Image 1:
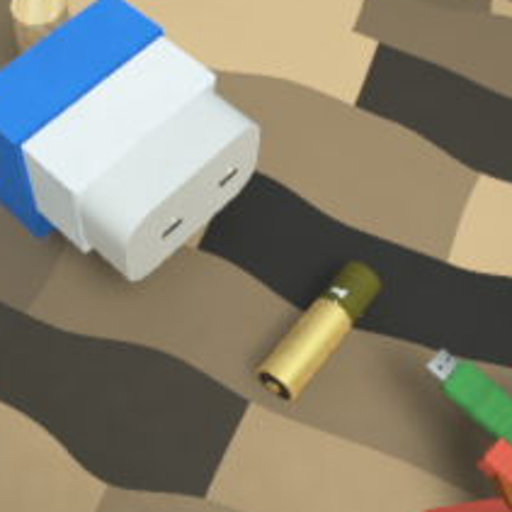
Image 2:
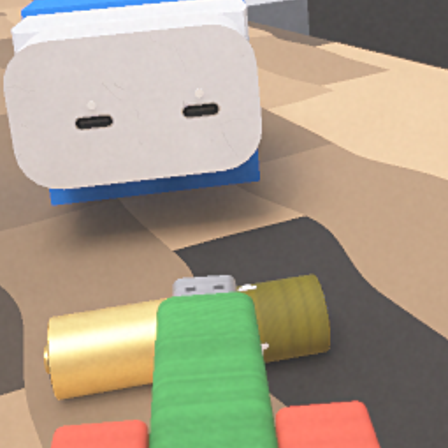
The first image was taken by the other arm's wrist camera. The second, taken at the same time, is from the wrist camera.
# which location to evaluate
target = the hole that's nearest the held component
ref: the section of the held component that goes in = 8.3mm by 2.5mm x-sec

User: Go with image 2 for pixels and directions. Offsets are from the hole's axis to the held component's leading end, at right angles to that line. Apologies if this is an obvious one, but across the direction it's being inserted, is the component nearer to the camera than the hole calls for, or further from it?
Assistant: further

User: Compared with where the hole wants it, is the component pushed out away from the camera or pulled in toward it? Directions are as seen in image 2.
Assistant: Pushed out

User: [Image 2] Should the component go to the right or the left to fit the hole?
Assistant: It should go to the right.

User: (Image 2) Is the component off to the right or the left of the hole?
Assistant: It's off to the left.

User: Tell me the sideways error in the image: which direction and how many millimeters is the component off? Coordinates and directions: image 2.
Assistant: Left, 3.1 mm
